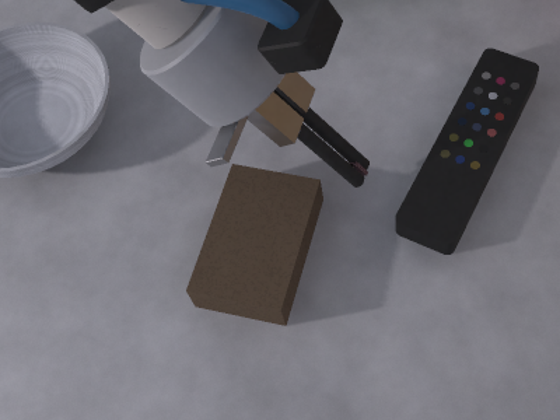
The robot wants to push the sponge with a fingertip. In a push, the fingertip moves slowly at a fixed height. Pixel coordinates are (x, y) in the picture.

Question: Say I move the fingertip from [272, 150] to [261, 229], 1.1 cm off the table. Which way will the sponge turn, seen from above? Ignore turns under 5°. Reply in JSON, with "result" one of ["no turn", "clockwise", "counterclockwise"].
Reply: {"result": "no turn"}
